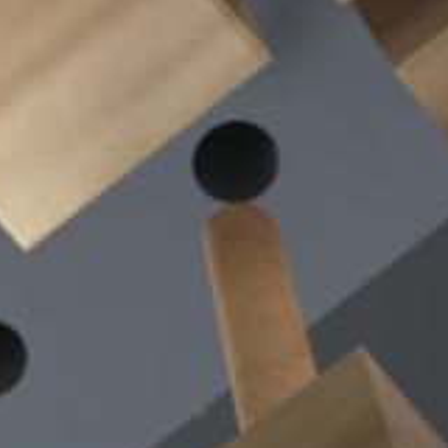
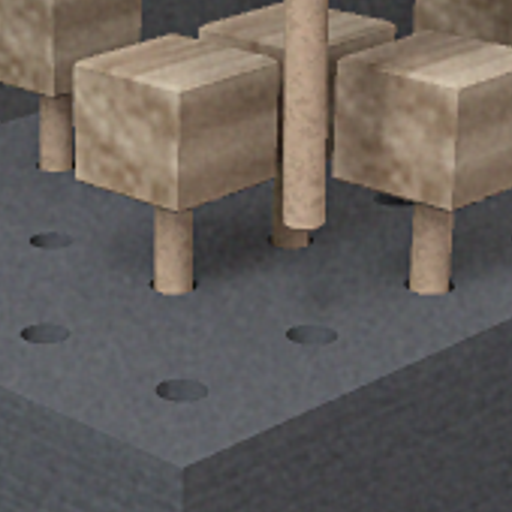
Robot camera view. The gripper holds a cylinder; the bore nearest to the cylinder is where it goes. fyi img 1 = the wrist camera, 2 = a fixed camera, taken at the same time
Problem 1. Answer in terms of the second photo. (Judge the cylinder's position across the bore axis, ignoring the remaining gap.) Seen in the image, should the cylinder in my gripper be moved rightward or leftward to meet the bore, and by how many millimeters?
Rightward, 1.2 mm
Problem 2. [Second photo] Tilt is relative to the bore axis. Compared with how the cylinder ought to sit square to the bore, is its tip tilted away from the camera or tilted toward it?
Away from the camera
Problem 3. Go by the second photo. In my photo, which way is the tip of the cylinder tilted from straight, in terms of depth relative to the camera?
Away from the camera
